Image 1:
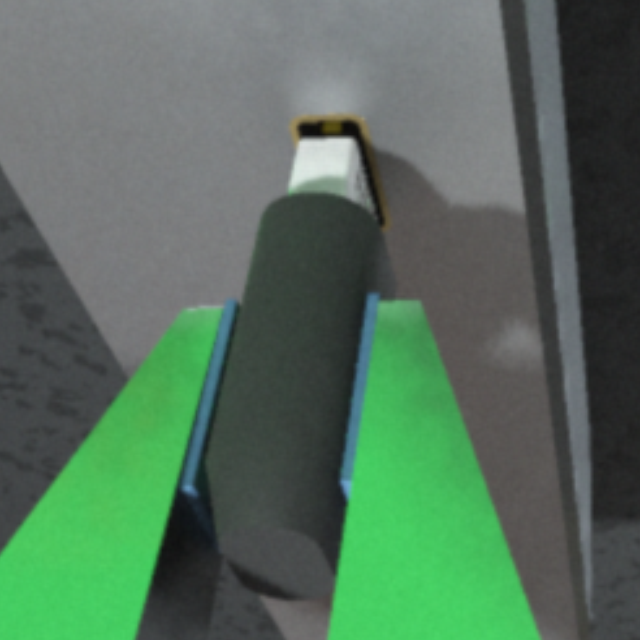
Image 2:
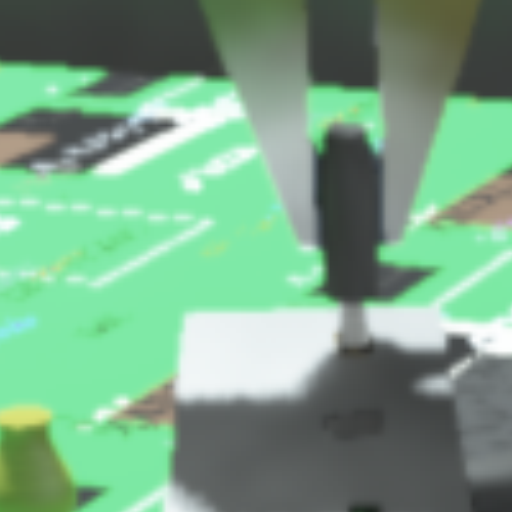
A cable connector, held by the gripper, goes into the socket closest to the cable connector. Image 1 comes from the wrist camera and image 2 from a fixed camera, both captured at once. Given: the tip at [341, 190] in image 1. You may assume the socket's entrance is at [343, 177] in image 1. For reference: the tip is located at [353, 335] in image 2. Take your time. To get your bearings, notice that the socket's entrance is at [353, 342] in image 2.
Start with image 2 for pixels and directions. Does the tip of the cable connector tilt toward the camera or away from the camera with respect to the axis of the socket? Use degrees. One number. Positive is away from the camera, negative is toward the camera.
0
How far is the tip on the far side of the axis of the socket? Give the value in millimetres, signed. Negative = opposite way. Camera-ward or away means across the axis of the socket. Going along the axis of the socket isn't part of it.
-0.3
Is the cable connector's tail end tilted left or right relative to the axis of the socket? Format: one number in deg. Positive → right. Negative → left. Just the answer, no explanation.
0
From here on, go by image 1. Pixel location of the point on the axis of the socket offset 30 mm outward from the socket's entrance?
[296, 449]
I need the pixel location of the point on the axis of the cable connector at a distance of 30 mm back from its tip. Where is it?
[295, 468]
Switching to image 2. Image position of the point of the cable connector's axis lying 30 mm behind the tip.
[347, 173]
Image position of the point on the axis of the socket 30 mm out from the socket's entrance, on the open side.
[347, 180]
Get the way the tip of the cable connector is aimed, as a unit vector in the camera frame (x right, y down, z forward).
[0.05, 0.97, 0.22]
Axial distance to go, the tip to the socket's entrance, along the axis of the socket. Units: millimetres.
1.5 mm
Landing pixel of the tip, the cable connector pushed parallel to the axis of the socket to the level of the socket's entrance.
[353, 342]
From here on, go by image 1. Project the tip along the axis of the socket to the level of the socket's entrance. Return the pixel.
[343, 179]
